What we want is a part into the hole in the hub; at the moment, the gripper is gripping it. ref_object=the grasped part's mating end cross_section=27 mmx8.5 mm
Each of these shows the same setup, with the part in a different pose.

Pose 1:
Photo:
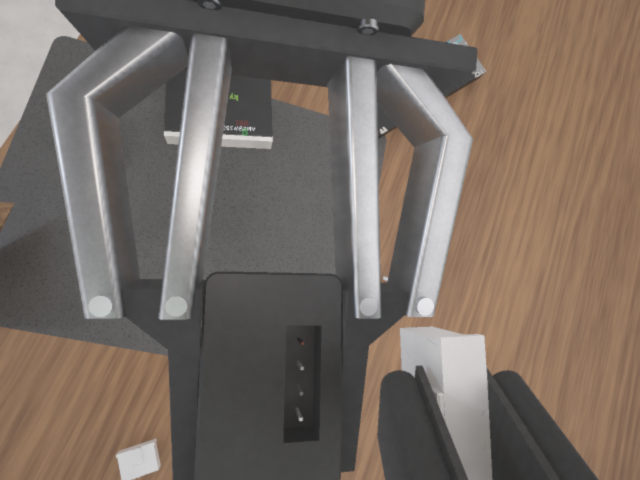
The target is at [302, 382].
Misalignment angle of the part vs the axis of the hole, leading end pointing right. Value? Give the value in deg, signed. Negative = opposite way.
3
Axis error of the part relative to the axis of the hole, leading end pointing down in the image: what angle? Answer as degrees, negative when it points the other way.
1
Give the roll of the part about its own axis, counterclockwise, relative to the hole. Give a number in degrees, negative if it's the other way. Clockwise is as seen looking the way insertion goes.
2
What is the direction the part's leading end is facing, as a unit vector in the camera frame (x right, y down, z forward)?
[-0.16, 0.11, 0.98]

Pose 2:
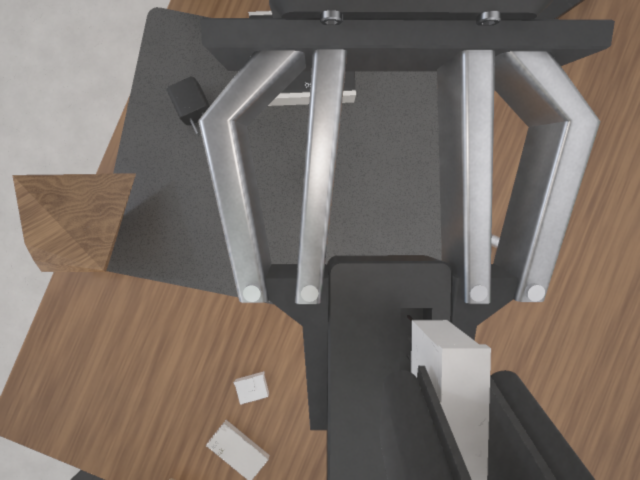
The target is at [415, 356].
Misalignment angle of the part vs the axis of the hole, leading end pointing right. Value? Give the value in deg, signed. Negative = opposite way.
-1
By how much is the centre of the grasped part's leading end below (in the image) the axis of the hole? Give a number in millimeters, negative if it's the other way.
0.0
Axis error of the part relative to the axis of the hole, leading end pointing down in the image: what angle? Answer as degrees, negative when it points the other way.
0
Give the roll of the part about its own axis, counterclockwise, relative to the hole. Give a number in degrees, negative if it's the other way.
0
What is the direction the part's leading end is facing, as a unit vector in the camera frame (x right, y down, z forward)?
[-0.02, -0.06, 1.00]
